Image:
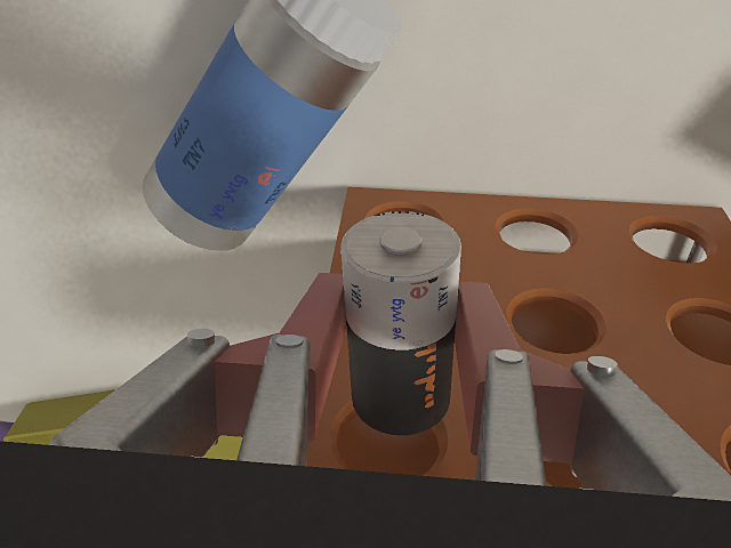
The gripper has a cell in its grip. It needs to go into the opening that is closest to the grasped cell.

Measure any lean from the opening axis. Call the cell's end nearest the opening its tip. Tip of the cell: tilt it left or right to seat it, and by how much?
Left by 3°

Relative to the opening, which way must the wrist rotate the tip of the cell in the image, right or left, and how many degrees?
Left, 3 degrees

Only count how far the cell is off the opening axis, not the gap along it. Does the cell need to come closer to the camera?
Yes.

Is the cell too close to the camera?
No.

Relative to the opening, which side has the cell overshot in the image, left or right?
Right

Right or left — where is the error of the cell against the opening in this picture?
Right
